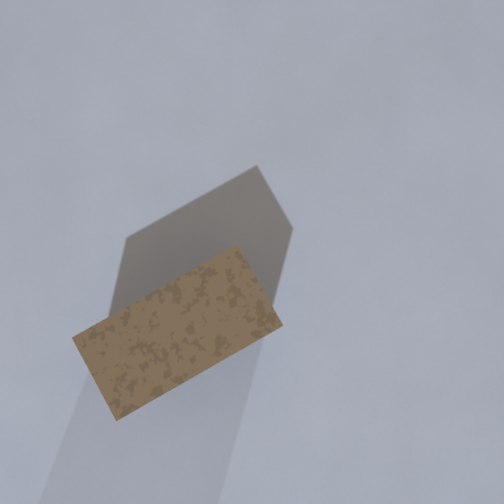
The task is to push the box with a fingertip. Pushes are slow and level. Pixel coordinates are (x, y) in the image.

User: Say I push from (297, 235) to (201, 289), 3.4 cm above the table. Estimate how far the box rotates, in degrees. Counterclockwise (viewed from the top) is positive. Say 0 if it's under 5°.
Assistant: 16
